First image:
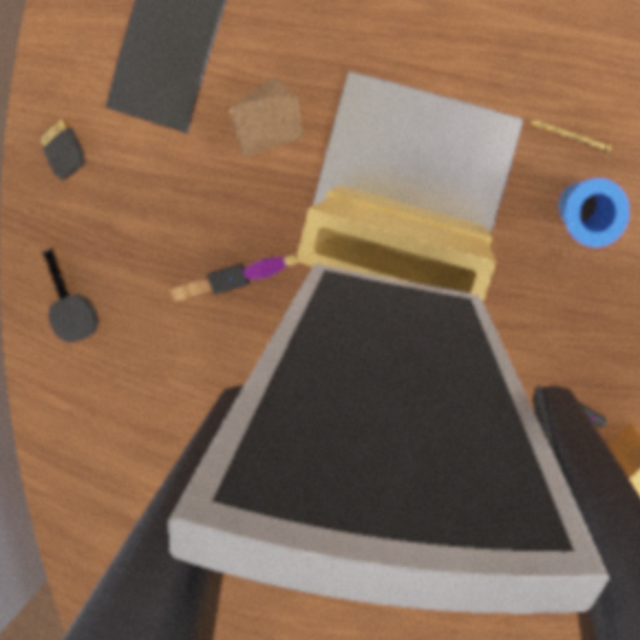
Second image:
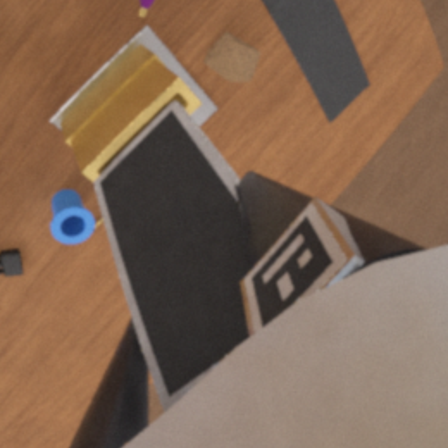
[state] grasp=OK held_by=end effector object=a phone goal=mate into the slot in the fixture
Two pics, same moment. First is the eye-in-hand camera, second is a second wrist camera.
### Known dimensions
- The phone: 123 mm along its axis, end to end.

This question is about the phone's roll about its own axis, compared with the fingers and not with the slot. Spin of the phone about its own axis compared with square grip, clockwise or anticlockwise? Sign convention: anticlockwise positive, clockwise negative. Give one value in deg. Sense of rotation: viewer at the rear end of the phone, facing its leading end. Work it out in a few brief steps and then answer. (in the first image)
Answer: Across its leading end, its midline runs from (312, 274) to (477, 306)
Square in the fingers, that would run from (311, 290) to (480, 290)
So it's rolled about 12° clockwise
=> -12
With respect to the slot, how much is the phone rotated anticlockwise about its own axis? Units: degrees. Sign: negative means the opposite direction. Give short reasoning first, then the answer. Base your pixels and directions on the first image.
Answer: Across its leading end, its midline runs from (312, 274) to (477, 306)
Matched to the slot, that would run from (313, 269) to (476, 311)
So it's rolled about 4° anticlockwise
=> 4
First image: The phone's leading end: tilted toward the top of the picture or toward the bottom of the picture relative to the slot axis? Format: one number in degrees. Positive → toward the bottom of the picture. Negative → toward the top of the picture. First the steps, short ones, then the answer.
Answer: Leading end at (395, 291)
50 mm back along its center line: (395, 354)
If it were straight, that would be at (379, 348)
The difference has a component of 6.0 px toward the bottom of the picture
At about 3.72 px/mm, that's 6.0 / 3.72 = 1.6 mm
Its rear end leans asin(1.6 / 50) = 2° that way, so its leading end points toward the top of the picture
=> -2
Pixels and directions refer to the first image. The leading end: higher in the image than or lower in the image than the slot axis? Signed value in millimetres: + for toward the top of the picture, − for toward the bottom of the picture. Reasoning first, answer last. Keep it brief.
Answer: Leading end at (395, 291), slot at (394, 262)
Gap along the axis ≈ 13.6 mm
Pushed straight in, it lands at (398, 280)
Its miss has a component of 18.2 px toward the bottom of the picture
Scale that way ≈ 2.7 px/mm
Offset = 18.2 / 2.7 = 6.7 mm
=> -6.7
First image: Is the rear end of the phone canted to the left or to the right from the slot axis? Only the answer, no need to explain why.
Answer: right
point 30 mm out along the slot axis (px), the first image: (386, 285)
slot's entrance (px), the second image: (142, 137)
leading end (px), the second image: (138, 146)
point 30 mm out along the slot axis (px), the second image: (162, 164)
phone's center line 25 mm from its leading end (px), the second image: (151, 174)
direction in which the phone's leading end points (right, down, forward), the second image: [-0.36, -0.52, 0.77]
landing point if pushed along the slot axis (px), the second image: (130, 135)
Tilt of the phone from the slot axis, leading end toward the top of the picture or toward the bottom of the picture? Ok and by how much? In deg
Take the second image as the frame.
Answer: 2° up
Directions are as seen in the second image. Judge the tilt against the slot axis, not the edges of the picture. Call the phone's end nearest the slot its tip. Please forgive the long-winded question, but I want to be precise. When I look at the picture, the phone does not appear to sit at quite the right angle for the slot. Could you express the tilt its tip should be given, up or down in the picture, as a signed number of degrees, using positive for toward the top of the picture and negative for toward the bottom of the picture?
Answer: -2°
